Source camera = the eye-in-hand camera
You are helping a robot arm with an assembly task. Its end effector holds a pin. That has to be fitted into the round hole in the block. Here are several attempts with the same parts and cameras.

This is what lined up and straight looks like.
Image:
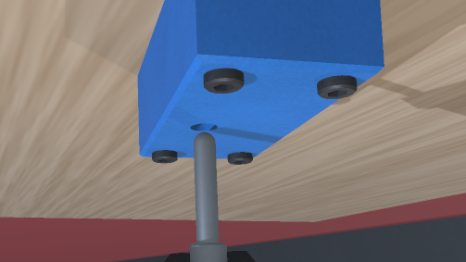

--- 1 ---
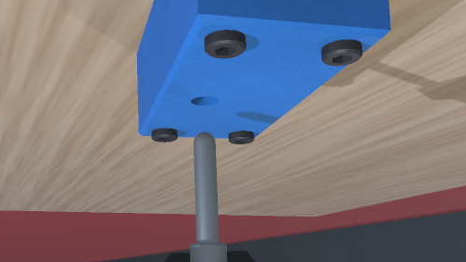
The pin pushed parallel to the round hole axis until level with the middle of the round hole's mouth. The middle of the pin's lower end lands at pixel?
[203, 105]

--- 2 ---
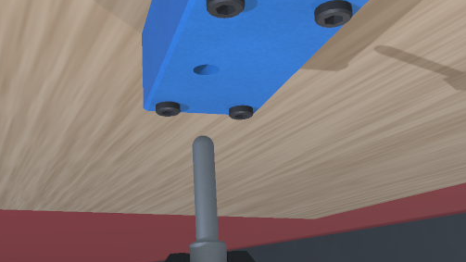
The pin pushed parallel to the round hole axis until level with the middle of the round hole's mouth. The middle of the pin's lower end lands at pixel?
[200, 70]

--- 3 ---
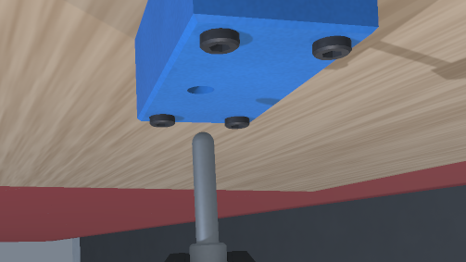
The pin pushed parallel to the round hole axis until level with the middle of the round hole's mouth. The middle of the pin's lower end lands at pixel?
[201, 88]

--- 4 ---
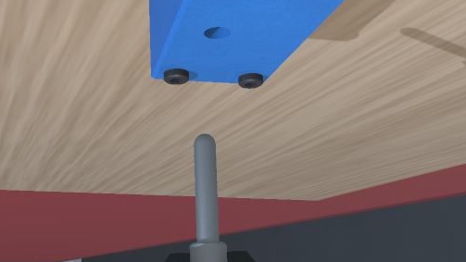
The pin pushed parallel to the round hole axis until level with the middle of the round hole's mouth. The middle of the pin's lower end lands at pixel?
[200, 38]

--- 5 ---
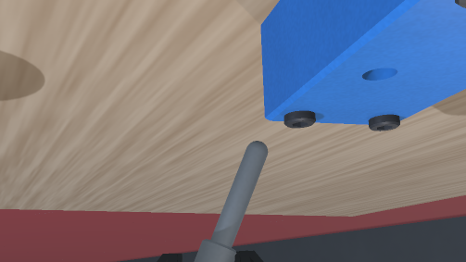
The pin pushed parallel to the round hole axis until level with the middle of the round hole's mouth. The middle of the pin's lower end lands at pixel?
[259, 119]

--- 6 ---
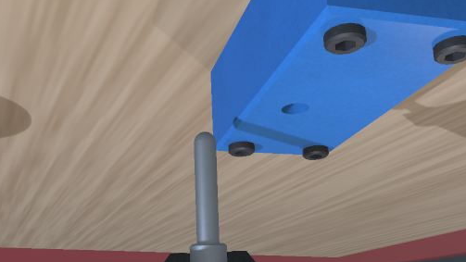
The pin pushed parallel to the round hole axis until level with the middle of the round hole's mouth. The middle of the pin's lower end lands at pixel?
[204, 115]

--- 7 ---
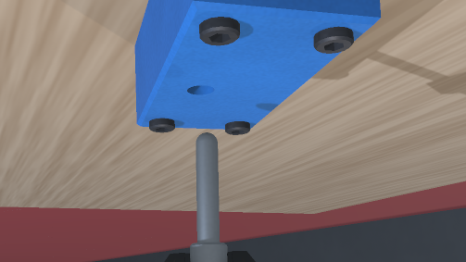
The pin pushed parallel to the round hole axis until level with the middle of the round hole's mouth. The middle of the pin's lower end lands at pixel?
[205, 92]
